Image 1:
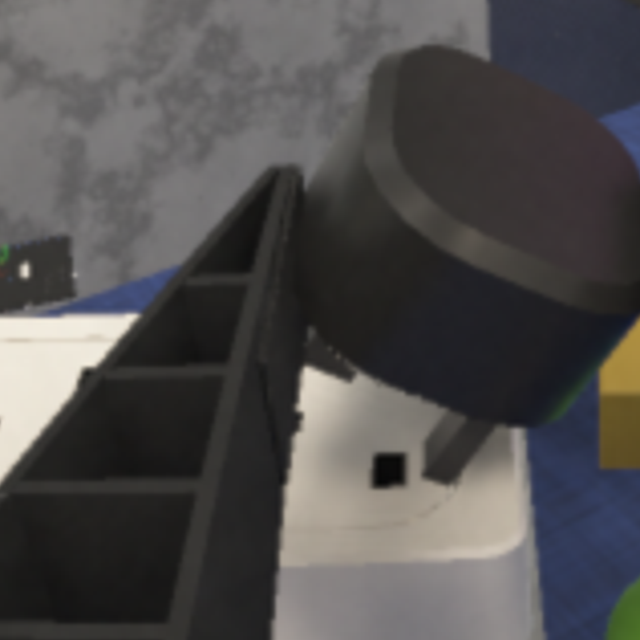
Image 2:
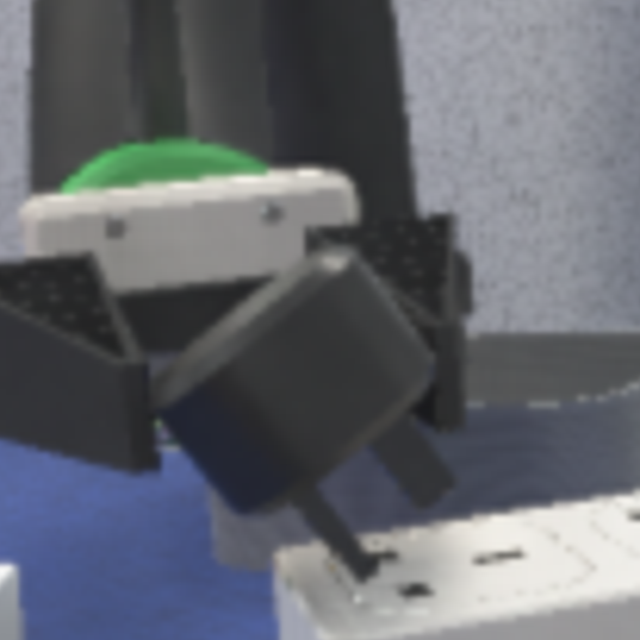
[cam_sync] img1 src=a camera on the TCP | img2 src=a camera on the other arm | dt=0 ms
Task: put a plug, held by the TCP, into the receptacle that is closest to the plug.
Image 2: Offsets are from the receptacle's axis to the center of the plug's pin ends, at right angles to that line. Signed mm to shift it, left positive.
-8.0 mm
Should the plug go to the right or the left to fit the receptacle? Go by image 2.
It should go to the right.
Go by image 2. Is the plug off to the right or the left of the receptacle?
It's off to the left.
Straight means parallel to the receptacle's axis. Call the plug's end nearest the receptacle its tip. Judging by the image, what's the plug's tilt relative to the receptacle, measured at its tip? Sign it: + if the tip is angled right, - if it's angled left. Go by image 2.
32°
